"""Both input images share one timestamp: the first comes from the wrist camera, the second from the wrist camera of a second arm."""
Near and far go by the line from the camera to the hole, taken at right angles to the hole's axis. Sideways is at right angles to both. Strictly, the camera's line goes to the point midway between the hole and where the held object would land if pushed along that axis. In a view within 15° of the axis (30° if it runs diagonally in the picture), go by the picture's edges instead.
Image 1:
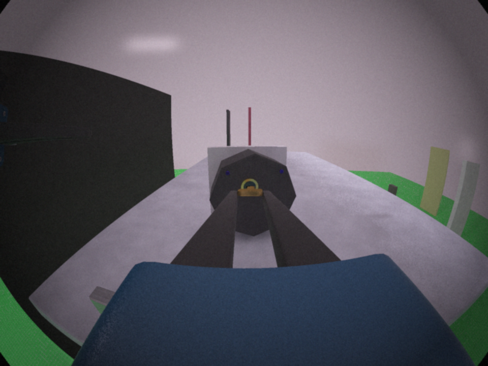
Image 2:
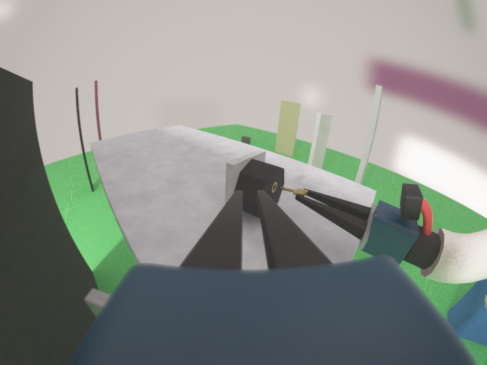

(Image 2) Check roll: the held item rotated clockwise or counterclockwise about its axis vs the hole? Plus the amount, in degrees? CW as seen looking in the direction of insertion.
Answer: Unclear from this view: somewhere between 10° clockwise and 25° counterclockwise. I'd look again from closer, or from another side.
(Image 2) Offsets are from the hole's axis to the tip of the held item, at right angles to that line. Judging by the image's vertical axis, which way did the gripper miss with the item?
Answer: Up
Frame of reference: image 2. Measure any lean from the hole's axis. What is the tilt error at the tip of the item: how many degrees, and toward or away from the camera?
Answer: 15° away from the camera
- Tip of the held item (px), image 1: [251, 187]
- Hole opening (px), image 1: [249, 187]
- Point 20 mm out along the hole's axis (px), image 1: [253, 193]
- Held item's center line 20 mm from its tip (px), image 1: [250, 189]
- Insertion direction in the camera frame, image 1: [-0.12, -0.28, 0.95]
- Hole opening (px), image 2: [274, 187]
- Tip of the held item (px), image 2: [280, 187]
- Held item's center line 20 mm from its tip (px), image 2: [291, 190]
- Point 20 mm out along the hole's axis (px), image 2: [285, 191]
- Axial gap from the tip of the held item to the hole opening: 11 mm
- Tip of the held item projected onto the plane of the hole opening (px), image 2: [274, 185]
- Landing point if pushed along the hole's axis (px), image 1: [249, 184]
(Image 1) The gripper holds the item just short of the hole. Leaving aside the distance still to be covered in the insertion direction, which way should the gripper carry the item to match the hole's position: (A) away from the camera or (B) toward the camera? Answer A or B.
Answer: A
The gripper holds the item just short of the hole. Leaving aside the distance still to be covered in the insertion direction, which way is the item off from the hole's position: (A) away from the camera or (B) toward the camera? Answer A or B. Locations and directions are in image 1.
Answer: B
